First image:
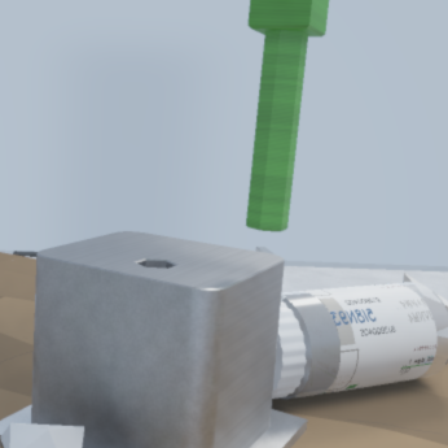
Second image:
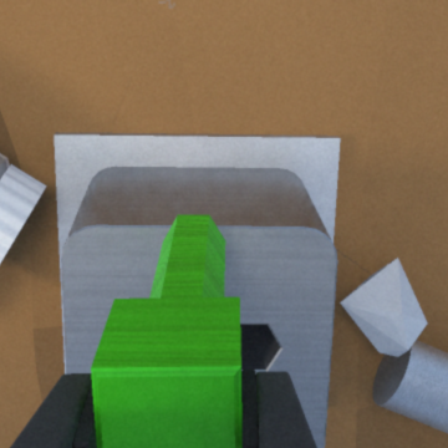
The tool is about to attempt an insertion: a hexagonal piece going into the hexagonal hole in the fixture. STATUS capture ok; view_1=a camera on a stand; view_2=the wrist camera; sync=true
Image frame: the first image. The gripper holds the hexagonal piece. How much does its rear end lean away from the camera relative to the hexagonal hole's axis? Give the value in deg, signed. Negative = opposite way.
2

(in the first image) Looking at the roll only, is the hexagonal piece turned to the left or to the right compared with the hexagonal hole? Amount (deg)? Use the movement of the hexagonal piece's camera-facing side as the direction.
right, 2 degrees

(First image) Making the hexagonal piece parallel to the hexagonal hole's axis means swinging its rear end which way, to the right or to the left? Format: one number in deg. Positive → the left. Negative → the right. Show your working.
Tip at (266, 229)
50 mm back along its center line: (281, 82)
If it were straight, that would be at (279, 82)
The difference has a component of 3.2 px to the right
At about 3.05 px/mm, that's 3.2 / 3.05 = 1.0 mm
Its rear end leans asin(1.0 / 50) = 1° that way, so its tip points to the left
Final answer: 1

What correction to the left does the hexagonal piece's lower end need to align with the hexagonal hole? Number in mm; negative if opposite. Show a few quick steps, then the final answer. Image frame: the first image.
Tip at (266, 229), hexagonal hole at (156, 263)
Gap along the axis ≈ 15.3 mm
Pushed straight in, it lands at (262, 272)
Its miss has a component of 106.6 px to the right
Scale that way ≈ 2.86 px/mm
Offset = 106.6 / 2.86 = 37.3 mm
Final answer: 37.3
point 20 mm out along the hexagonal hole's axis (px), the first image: (159, 208)
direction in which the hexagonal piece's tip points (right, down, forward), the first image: [-0.07, 0.99, 0.12]
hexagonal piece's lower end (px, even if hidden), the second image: (194, 240)
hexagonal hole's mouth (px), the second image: (252, 348)
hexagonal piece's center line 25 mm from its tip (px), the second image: (189, 274)
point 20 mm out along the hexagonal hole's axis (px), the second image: (258, 380)
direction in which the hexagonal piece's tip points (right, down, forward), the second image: [0.02, -0.37, 0.93]
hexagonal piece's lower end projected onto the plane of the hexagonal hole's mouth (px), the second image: (193, 222)
